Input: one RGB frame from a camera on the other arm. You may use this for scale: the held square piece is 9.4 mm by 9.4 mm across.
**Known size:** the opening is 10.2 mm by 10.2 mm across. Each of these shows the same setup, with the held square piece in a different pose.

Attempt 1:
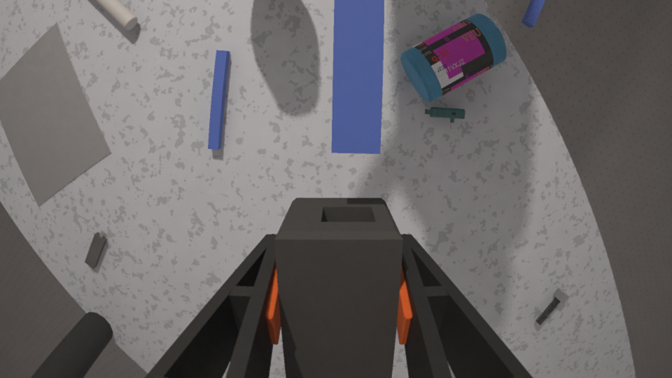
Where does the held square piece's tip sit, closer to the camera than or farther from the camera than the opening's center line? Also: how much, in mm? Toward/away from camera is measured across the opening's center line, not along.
5 mm farther

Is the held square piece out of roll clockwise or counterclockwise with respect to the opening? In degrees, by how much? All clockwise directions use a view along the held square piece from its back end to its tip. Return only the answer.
0°

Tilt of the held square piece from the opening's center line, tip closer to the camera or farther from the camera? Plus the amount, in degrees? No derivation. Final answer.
2° farther
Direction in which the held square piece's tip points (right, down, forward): [-0.02, 0.96, 0.27]

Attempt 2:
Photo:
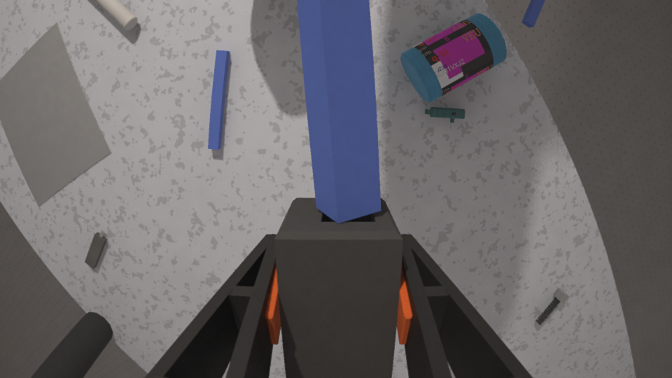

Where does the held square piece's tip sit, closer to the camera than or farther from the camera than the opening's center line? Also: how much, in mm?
0 mm

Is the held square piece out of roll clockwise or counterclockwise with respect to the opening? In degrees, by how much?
28° counterclockwise

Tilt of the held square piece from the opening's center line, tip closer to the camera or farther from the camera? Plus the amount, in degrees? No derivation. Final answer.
7° farther
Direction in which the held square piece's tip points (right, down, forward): [0.08, 0.93, 0.35]

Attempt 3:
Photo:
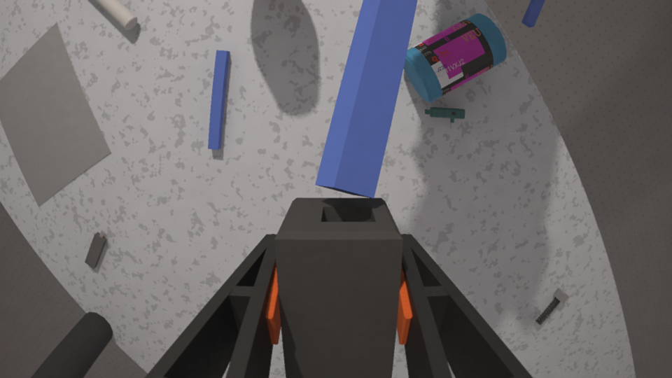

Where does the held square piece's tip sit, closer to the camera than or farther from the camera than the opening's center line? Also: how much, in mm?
5 mm farther

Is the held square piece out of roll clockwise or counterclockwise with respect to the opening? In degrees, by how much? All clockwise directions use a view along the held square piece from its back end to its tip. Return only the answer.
25° counterclockwise

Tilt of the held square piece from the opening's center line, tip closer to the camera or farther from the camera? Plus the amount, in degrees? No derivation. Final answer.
16° closer
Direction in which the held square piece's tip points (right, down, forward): [-0.24, 0.97, -0.04]

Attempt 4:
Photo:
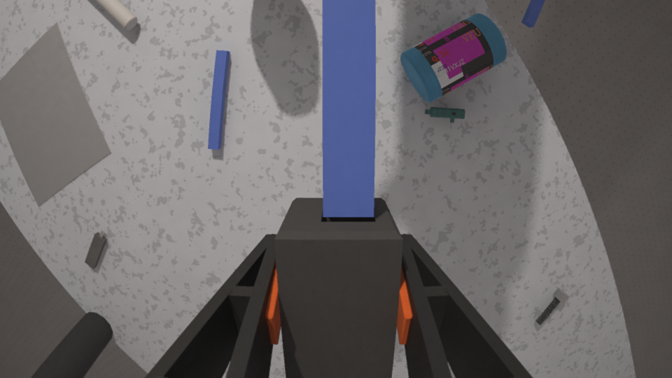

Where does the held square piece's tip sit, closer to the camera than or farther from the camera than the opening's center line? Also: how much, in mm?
0 mm

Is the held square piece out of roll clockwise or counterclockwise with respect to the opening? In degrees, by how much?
0°

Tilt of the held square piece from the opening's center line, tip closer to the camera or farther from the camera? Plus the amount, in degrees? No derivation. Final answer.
0°
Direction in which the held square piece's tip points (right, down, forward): [0.00, 0.97, 0.24]

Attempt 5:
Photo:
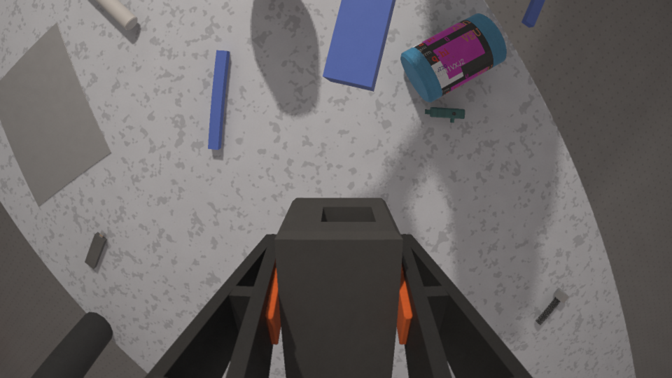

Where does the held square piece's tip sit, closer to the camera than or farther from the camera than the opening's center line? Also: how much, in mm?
4 mm farther

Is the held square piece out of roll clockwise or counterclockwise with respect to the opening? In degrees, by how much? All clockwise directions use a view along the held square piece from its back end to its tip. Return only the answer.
9° clockwise

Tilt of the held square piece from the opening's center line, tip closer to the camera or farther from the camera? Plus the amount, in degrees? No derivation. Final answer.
1° closer
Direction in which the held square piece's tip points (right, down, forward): [-0.23, 0.95, 0.22]
